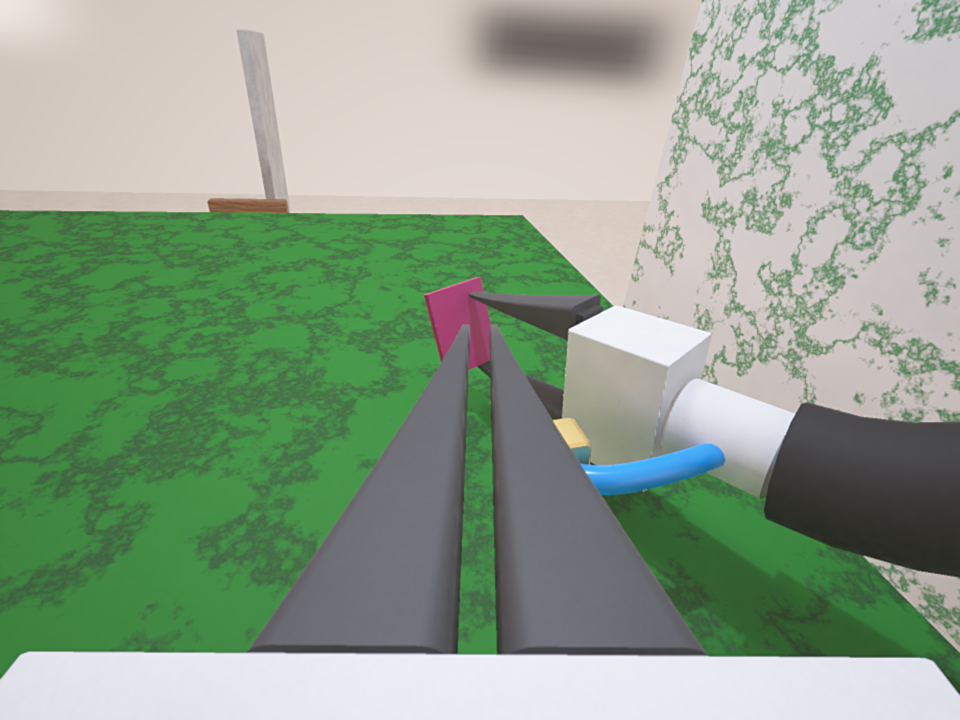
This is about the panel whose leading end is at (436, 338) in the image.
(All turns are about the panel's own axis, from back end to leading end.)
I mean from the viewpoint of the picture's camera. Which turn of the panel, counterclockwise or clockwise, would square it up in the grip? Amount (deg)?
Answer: 16 degrees clockwise
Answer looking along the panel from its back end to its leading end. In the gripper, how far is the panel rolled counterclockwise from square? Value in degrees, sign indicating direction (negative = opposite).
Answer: -16
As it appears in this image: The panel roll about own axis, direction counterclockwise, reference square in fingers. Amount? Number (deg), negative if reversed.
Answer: 16
